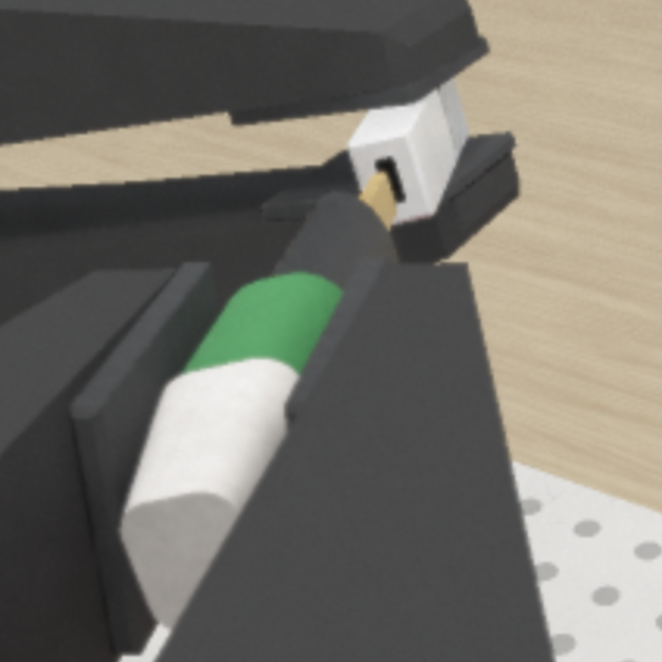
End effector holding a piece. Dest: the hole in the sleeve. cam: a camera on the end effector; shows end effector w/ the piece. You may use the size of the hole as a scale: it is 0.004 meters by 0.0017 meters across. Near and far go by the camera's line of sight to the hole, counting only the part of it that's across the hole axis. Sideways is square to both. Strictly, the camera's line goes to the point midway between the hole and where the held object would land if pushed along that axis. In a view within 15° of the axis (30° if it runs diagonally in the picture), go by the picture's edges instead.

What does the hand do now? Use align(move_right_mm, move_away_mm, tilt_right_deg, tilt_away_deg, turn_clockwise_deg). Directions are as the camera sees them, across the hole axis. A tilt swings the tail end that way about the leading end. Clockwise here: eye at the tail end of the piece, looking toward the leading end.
align(-0.1, 0.1, 0, 0, 0)
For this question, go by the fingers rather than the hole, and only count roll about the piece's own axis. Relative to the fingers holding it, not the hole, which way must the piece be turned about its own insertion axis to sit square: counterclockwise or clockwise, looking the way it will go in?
Clockwise
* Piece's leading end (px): x=384, y=193
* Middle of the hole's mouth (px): x=390, y=180
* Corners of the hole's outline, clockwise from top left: x=372, y=159, x=393, y=155, x=407, y=201, x=387, y=206
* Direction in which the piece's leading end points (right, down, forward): [0.01, -0.36, 0.93]
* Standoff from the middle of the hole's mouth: 3.3 mm
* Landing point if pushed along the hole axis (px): x=391, y=180
